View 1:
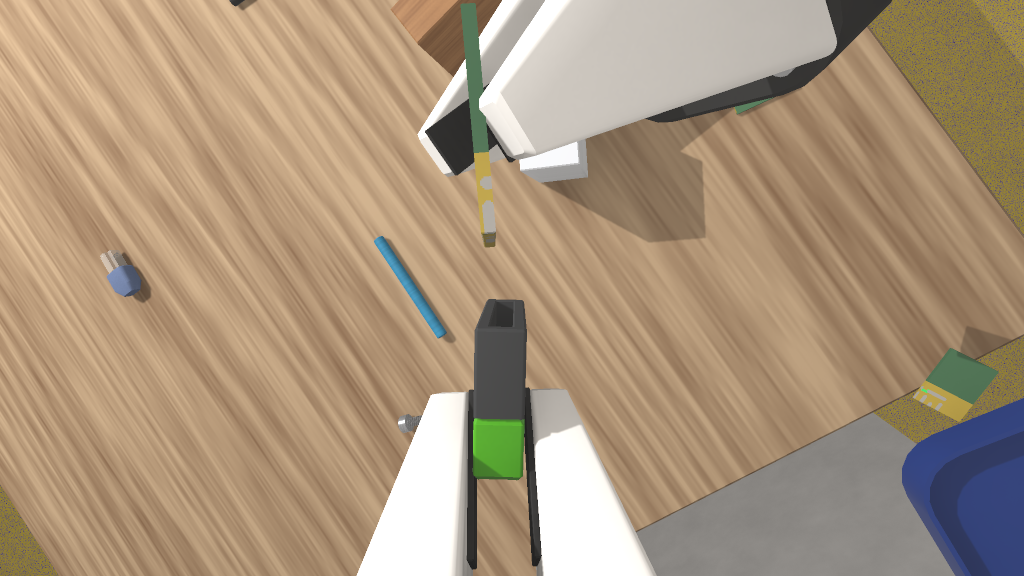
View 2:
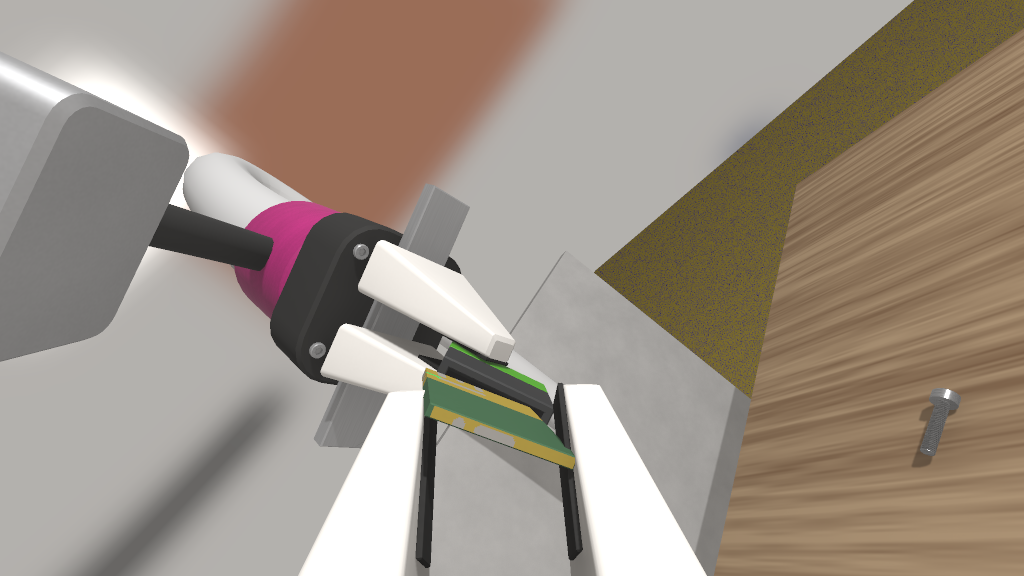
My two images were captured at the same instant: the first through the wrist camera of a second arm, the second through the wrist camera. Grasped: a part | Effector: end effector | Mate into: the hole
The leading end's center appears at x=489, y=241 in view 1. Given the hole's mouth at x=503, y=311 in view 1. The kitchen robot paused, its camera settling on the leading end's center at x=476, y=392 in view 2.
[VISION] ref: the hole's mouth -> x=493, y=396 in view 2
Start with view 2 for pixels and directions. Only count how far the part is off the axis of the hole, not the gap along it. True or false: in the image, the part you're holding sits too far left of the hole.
True
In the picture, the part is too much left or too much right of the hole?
Too much left
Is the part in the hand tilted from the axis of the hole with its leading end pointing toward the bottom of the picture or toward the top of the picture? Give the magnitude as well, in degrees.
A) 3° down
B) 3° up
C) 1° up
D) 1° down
A
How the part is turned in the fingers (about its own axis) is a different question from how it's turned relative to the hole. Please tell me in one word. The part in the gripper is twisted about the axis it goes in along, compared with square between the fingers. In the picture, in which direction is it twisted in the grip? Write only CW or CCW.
CW
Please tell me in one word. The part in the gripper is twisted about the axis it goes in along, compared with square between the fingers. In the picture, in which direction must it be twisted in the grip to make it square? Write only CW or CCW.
CCW
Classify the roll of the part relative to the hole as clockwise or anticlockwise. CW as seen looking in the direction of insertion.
anticlockwise
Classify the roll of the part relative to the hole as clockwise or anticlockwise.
anticlockwise
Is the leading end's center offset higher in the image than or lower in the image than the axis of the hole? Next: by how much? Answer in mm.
higher, 4.5 mm
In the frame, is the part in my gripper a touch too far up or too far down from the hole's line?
up
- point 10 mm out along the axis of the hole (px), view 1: x=504, y=255
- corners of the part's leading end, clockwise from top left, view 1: x=481, y=234, x=496, y=232, x=495, y=246, x=484, y=247
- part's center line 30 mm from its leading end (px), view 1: x=472, y=58
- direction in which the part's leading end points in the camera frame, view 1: [0.09, 1.00, 0.01]
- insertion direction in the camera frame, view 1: [-0.02, 0.99, 0.13]
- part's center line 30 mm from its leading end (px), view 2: x=501, y=433
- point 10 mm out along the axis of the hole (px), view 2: x=493, y=409
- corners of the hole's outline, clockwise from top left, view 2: x=448, y=367, x=544, y=412, x=537, y=425, x=442, y=380
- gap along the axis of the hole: 12.5 mm
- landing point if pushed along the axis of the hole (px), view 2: x=478, y=378
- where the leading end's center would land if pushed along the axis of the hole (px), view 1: x=488, y=316
